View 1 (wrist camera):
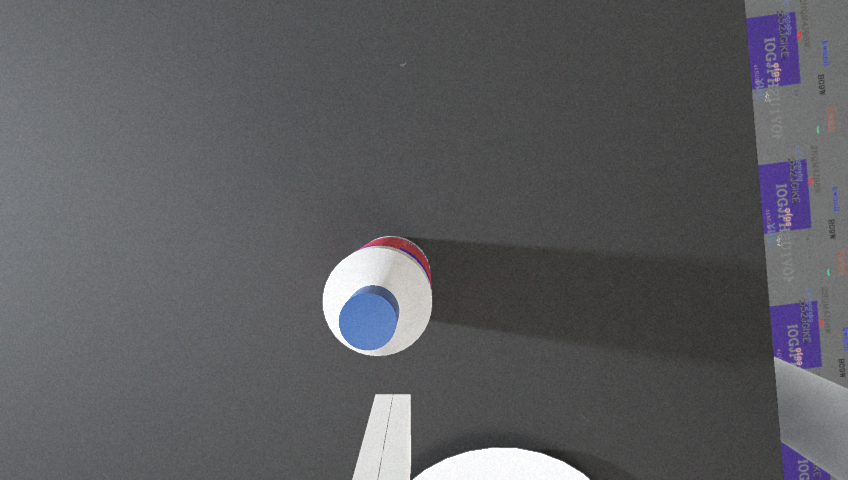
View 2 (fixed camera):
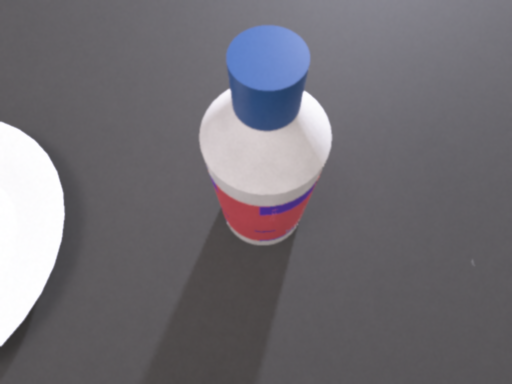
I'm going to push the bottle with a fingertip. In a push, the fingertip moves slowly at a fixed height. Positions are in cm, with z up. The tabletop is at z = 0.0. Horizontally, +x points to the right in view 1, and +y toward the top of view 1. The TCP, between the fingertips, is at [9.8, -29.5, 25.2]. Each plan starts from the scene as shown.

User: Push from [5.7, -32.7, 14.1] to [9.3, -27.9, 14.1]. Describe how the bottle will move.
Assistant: It starts to tip over.

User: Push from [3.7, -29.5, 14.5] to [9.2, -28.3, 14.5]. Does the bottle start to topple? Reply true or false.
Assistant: true

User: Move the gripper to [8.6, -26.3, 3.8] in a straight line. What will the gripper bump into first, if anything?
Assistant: The bottle

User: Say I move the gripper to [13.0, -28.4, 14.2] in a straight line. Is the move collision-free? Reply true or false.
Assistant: true

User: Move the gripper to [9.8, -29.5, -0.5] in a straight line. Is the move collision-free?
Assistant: No.

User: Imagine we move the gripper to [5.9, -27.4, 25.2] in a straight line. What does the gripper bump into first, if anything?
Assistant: Nothing
